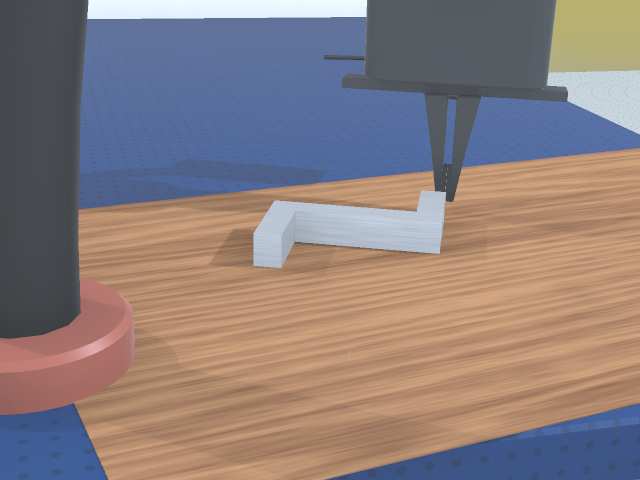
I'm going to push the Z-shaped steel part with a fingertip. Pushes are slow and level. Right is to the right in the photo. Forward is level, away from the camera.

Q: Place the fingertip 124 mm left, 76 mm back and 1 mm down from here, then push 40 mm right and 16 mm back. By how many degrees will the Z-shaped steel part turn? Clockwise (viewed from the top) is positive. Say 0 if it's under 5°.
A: -19
